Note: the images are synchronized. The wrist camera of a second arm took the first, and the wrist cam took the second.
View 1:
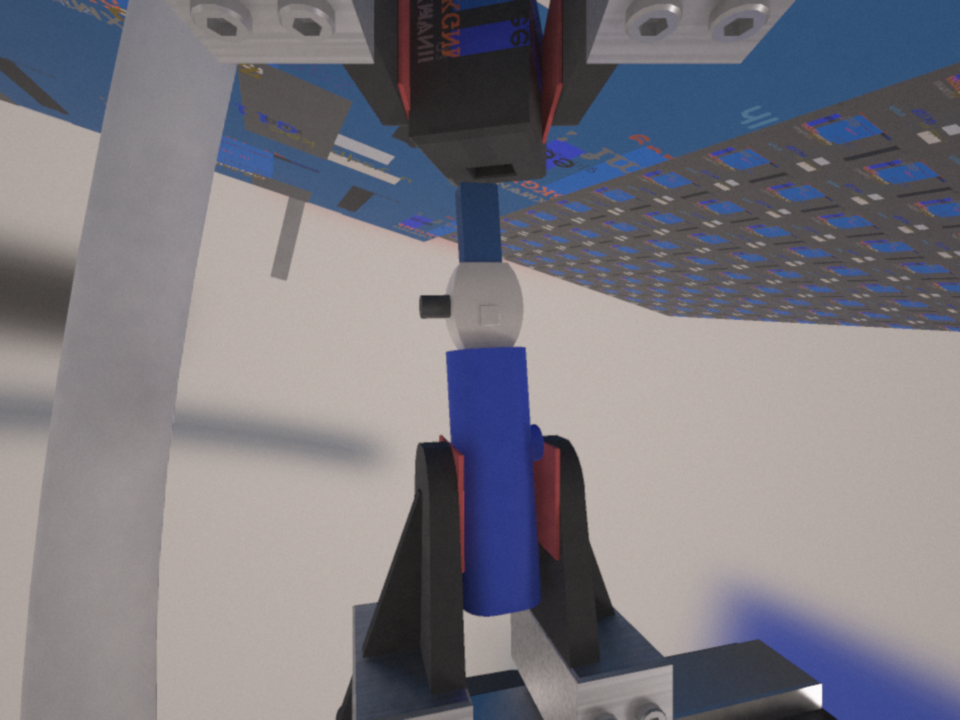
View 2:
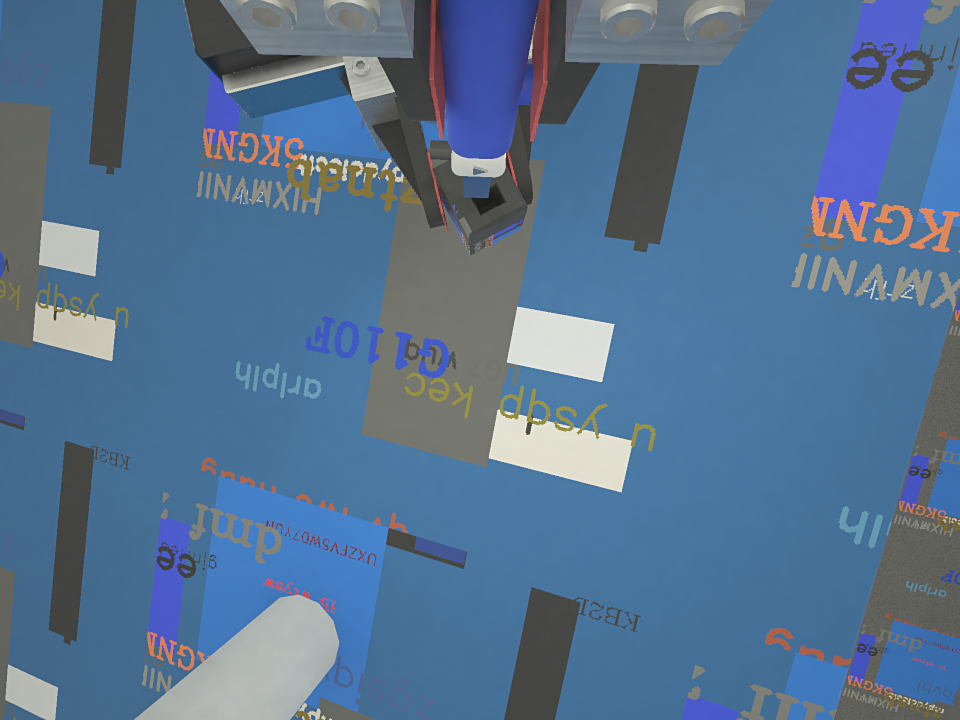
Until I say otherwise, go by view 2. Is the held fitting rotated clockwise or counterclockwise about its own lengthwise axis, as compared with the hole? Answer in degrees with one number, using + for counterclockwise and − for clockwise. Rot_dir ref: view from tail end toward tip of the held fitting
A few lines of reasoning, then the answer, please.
Across its tip, its midline runs from (463, 189) to (488, 190)
Matched to the hole, that would run from (465, 195) to (487, 184)
So it's rolled about 29° clockwise
Final answer: -29

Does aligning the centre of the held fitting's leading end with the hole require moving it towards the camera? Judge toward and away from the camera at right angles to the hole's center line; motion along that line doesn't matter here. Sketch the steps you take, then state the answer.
View 2: tip at (476, 190), hole at (488, 199)
View 1: tip at (475, 187), hole at (492, 171)
Let g be the gap along the axis, d the offset away from view 2's camera, and s the offset to the right in view 2
s ≈ -3.5 mm
In view 2 it looks 2.3 mm out along the axis: 0.31 g + 0.95 d + 0.04 s = 2.3
In view 1 it looks 2.6 mm out along the axis: 0.94 g - 0.33 d + 0.09 s = 2.6
Solving: g = 3.6 mm, d = 1.4 mm
Final answer: Yes

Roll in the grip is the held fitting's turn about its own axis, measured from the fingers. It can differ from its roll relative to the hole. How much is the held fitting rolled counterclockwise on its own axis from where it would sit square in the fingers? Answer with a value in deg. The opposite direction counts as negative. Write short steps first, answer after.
Across its tip, its midline runs from (463, 189) to (488, 190)
Square in the fingers, that would run from (463, 189) to (488, 190)
So it's rolled about 0°
Final answer: 0

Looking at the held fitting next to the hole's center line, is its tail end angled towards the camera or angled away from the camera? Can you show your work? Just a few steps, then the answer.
If it were straight, the held fitting would be seen about 19° from end-on
It's seen about 23° from end-on
Its tail end leans 23 - 19 = 4° away from the camera, so its tip points towards the camera
Final answer: Away

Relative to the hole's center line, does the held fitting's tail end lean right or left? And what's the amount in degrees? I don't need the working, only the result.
Right, 2°

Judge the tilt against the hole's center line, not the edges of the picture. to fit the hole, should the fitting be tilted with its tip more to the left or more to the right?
right
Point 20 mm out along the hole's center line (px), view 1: (492, 279)
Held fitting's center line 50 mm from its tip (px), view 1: (492, 463)
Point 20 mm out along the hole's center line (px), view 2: (489, 172)
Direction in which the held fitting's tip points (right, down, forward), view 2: [-0.04, 0.06, 1.00]
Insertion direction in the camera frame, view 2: [0.00, -0.01, 1.00]
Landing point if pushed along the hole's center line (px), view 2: (476, 194)
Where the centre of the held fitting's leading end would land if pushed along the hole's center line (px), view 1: (475, 167)

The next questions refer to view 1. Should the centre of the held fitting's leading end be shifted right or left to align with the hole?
Right

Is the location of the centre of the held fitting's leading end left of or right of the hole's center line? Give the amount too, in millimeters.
Left, 3.0 mm
